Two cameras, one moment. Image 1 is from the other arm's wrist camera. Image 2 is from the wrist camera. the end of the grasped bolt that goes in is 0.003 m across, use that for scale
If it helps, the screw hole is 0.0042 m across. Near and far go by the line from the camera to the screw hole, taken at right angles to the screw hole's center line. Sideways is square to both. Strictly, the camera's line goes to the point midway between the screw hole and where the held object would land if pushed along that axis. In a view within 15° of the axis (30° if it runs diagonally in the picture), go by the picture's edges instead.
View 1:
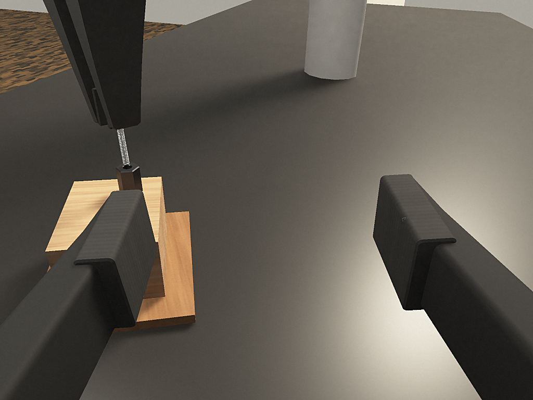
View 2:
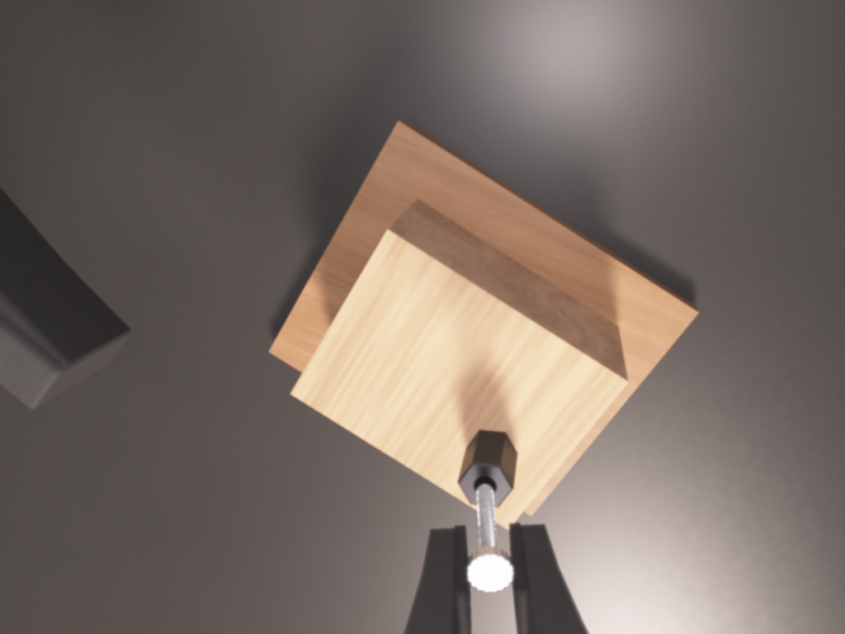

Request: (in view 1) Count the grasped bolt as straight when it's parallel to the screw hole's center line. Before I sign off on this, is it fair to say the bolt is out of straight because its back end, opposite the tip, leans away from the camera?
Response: Yes
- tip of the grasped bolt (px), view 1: (126, 163)
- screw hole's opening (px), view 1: (127, 166)
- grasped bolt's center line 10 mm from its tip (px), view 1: (122, 142)
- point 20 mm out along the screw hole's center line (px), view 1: (120, 126)
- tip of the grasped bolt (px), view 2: (484, 490)
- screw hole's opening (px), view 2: (485, 486)
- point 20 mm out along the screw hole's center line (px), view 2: (472, 552)
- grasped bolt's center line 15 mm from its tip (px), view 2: (488, 542)
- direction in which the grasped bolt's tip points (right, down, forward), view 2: [0.04, -0.37, 0.93]
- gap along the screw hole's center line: 1.6 mm
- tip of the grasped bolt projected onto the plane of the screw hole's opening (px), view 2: (485, 485)
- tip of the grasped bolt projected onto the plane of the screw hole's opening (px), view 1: (126, 166)
